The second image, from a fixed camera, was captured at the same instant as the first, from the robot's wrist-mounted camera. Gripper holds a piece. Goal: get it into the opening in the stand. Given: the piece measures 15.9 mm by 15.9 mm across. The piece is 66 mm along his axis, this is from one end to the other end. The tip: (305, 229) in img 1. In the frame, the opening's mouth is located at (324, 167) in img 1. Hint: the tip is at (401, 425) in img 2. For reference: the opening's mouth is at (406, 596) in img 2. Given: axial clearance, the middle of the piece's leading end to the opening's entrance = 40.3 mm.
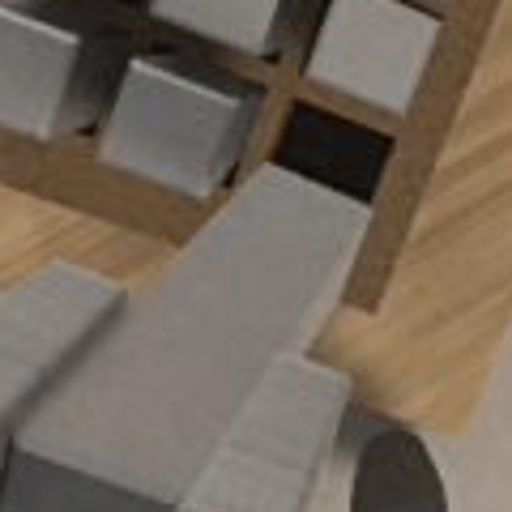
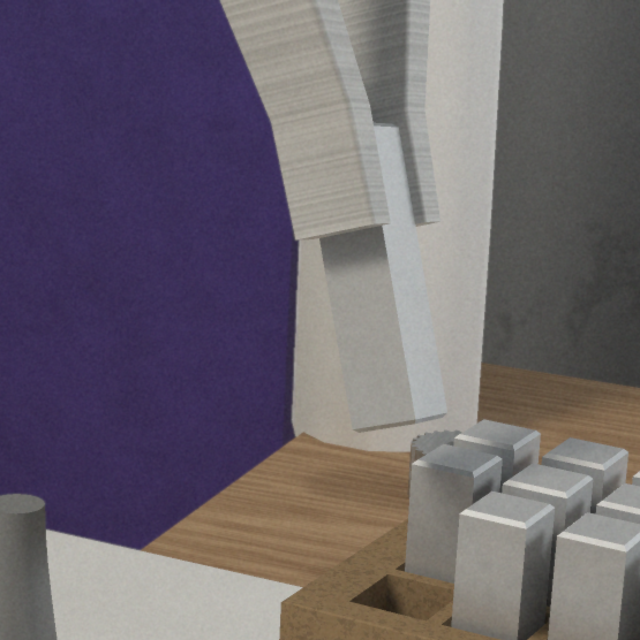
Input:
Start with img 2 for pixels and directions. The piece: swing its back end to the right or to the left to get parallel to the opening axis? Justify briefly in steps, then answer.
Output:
Tip at (401, 425)
30 mm back along its center line: (378, 291)
If it were straight, that would be at (409, 294)
The difference has a component of 31.9 px to the left
At about 4.57 px/mm, that's 31.9 / 4.57 = 7.0 mm
Its back end leans asin(7.0 / 30) = 13° that way, so its tip points to the right
So: right
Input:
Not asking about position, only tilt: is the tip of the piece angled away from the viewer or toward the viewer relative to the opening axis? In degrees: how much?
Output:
toward, 17 degrees
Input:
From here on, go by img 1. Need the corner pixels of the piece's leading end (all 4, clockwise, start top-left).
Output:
(272, 168), (367, 208), (336, 287), (245, 249)
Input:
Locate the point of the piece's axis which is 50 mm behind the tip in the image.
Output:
(155, 428)
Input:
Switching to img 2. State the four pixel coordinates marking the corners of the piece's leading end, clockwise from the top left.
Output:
(358, 432), (388, 426), (442, 417), (414, 424)
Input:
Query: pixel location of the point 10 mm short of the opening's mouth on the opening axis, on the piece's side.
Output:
(409, 556)
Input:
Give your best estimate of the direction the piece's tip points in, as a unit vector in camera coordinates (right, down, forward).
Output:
[0.17, 0.99, 0.03]
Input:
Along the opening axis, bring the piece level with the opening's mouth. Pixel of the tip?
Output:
(390, 592)
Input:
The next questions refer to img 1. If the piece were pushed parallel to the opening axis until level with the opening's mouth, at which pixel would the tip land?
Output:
(316, 189)
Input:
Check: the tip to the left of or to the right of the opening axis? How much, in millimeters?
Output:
left, 1.7 mm
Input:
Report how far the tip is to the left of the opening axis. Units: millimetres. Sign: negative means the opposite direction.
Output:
+1.7
